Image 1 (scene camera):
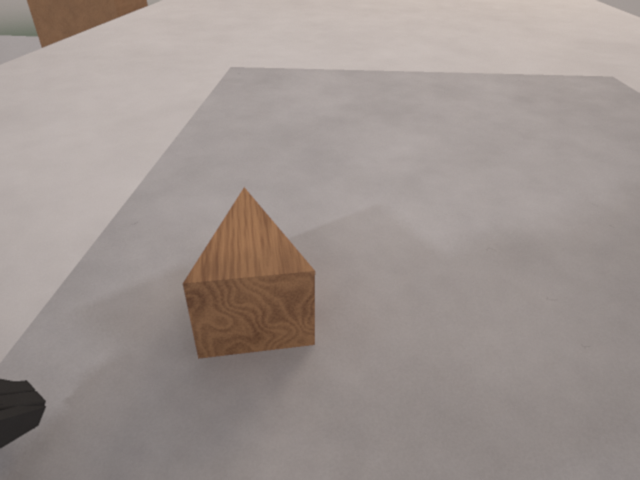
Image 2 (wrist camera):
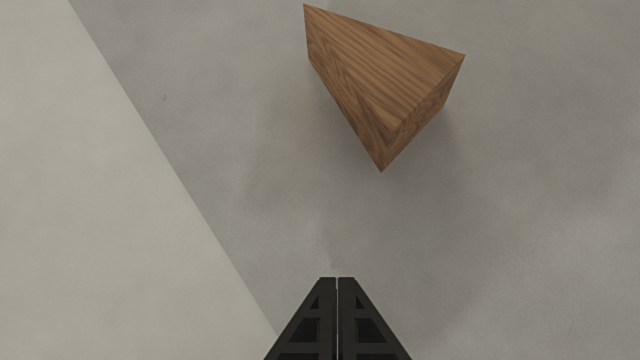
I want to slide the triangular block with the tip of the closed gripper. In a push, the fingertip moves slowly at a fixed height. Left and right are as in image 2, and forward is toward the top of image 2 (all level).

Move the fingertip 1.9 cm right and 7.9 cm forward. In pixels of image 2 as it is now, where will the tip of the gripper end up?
[382, 79]

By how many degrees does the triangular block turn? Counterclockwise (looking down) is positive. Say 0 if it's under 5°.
42
